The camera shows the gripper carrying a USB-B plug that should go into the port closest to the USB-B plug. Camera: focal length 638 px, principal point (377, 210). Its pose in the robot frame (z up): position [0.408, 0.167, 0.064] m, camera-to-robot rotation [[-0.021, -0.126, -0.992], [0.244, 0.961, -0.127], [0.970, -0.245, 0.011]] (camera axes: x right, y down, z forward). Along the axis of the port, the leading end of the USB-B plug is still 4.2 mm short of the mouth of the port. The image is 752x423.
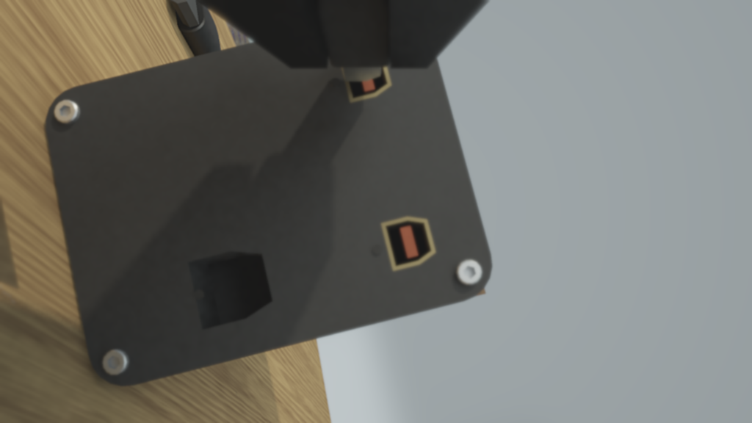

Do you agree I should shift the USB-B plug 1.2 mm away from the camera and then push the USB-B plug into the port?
No. That move goes the wrong way. Roll the USB-B plug 15 deg counterclockwise, as seen from its rear end. Shift the USB-B plug 1.2 mm towards the camera. Then push it straight in.
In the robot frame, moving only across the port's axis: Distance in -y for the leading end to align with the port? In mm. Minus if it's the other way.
-1.2
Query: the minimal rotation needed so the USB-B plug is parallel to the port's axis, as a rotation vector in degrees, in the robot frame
[0, 0, 0]
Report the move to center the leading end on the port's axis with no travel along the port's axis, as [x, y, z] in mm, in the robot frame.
[0.0, 1.2, 0.2]
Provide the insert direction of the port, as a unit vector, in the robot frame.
[-1.00, 0.00, 0.00]
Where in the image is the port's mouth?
(366, 75)
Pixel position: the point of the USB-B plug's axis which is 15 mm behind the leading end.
(359, 34)
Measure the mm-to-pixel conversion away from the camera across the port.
4.5
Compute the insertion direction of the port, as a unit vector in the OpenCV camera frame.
[0.02, 0.13, 0.99]
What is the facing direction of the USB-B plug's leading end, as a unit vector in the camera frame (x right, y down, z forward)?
[0.02, 0.13, 0.99]
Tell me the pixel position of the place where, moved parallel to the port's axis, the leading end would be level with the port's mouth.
(364, 70)
